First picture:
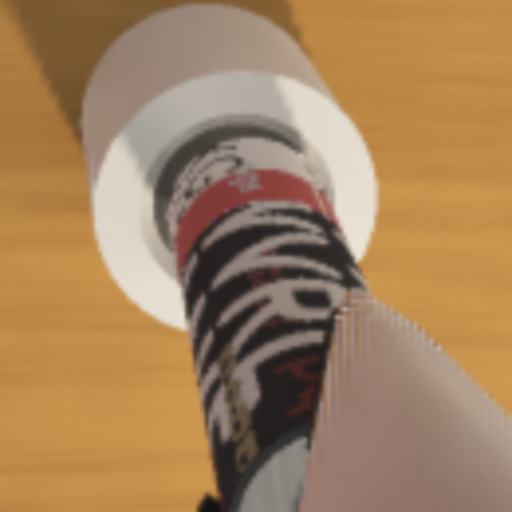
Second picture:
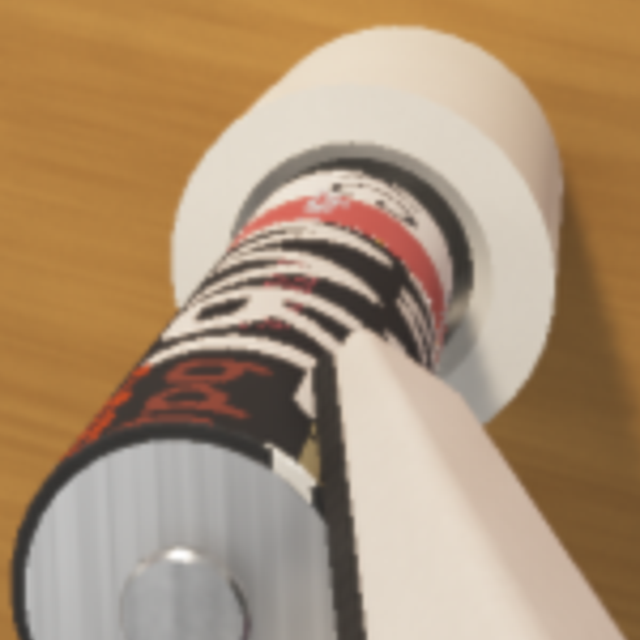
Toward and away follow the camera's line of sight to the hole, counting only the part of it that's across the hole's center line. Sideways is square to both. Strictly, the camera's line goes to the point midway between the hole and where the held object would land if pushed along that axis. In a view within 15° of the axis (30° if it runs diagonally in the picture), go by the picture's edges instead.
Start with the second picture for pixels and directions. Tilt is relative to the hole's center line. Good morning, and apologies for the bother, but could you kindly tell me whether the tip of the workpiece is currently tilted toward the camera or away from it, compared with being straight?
Away
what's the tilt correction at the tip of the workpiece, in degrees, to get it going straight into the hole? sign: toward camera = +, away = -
+2.5°
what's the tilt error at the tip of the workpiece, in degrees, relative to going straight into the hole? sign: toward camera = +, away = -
-2.5°
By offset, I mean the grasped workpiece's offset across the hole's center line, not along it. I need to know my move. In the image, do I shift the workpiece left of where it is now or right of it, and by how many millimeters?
Right of it, 1 mm
